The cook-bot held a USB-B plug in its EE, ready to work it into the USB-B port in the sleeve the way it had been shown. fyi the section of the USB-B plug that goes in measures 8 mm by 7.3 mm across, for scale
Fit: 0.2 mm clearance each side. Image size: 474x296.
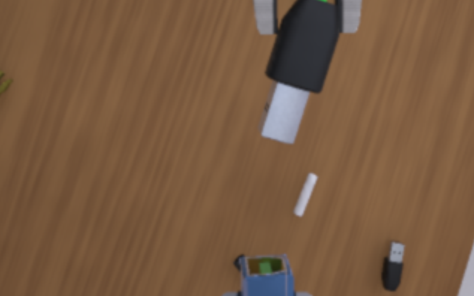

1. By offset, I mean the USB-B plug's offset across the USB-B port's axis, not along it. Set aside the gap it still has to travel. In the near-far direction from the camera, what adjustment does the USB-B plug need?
Move it nearer the camera.
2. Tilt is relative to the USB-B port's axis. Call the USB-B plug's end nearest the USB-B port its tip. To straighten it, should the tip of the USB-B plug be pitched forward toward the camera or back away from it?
The tip should be pitched back away from the camera.
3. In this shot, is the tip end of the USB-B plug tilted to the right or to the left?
It's tilted to the left.
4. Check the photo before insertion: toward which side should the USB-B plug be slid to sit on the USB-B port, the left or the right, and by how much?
The left, 2.6 mm
